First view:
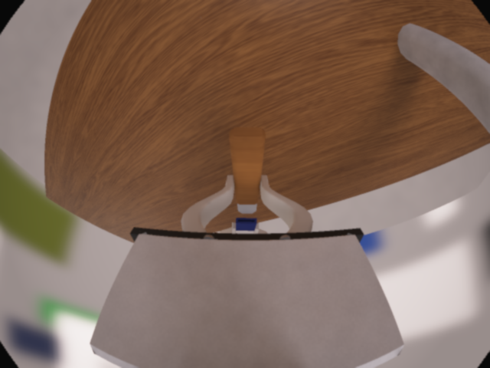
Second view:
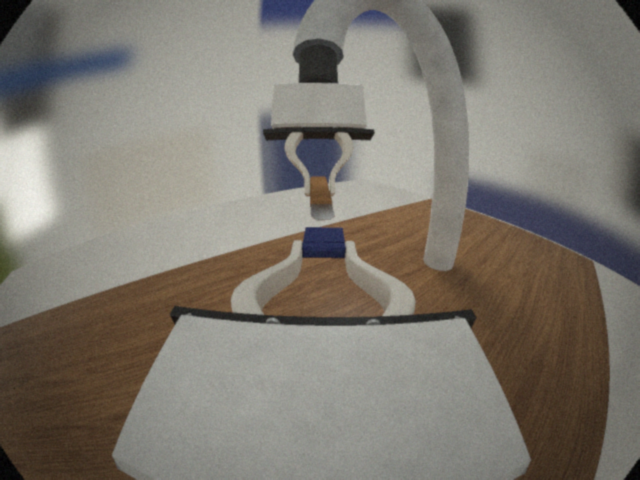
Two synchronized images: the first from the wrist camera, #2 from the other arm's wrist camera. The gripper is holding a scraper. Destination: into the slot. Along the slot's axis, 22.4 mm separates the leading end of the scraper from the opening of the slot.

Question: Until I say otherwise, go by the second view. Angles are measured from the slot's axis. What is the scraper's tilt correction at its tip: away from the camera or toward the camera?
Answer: The tip needs 2.3° toward the camera.
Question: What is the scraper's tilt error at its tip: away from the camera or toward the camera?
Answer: The tip is off by 2.3° away from the camera.
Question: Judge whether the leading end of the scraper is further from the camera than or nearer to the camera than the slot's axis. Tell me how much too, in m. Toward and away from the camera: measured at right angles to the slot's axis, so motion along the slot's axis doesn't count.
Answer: 0.000 m
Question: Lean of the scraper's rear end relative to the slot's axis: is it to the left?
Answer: Yes
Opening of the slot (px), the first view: (246, 220)
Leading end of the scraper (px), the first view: (247, 213)
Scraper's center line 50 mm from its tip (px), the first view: (247, 192)
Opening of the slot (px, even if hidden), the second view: (324, 232)
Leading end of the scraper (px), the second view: (323, 219)
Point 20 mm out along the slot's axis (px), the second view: (324, 221)
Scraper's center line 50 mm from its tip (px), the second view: (320, 198)
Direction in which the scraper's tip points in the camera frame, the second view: [0.06, 0.51, -0.86]
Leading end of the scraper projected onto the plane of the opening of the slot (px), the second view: (323, 232)
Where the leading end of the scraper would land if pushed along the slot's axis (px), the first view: (245, 220)
